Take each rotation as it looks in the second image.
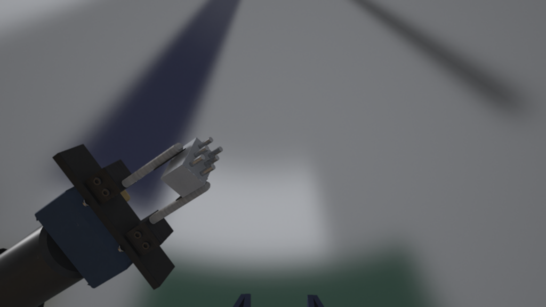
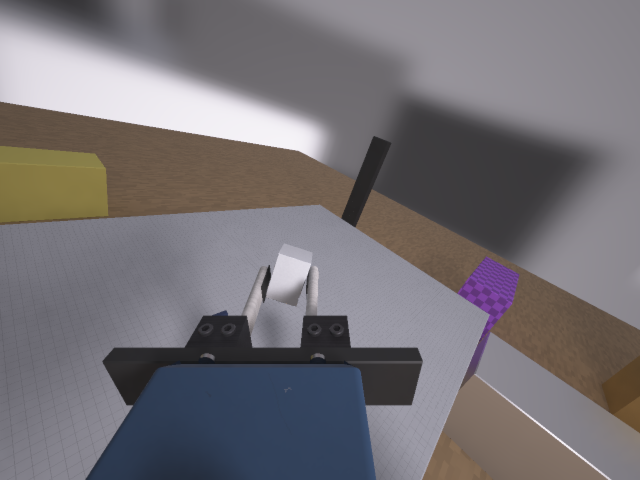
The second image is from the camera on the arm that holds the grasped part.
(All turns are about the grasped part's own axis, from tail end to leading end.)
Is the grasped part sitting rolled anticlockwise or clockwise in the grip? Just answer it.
clockwise
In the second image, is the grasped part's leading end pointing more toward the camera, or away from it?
away
